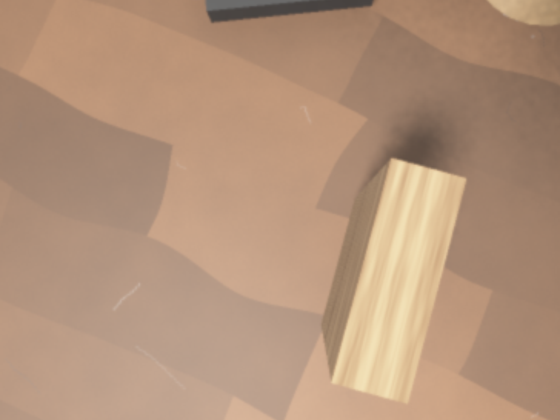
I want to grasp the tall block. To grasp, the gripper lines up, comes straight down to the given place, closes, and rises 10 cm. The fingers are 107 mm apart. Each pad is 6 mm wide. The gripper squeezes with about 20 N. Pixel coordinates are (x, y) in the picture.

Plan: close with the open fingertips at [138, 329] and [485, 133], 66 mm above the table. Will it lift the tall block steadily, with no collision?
No.
